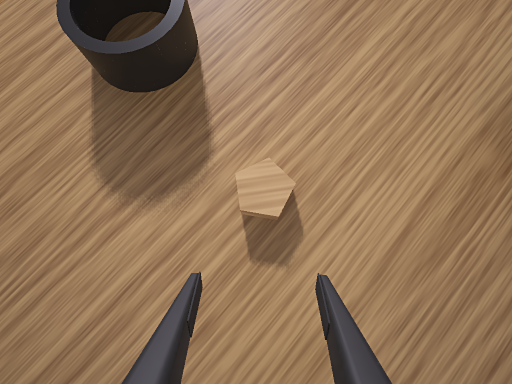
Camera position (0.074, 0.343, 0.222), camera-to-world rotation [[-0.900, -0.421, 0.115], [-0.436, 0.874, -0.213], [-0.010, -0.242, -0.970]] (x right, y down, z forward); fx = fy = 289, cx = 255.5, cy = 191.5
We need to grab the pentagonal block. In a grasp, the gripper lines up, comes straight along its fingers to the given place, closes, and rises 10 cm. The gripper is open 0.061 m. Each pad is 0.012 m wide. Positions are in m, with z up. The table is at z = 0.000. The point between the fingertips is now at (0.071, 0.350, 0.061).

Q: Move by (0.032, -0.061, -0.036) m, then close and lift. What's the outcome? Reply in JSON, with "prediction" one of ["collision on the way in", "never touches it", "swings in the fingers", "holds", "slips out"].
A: {"prediction": "never touches it"}

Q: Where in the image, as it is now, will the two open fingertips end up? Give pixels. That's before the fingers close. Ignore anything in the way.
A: (212, 175) and (298, 176)

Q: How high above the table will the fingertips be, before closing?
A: 0.025 m
